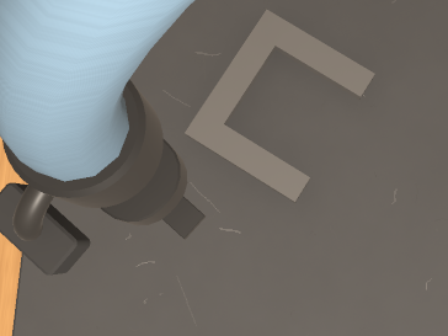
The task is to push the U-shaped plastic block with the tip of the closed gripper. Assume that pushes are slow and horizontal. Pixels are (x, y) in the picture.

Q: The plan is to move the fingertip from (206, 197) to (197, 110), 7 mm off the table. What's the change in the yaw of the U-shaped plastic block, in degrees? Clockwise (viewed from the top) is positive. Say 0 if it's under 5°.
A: 15
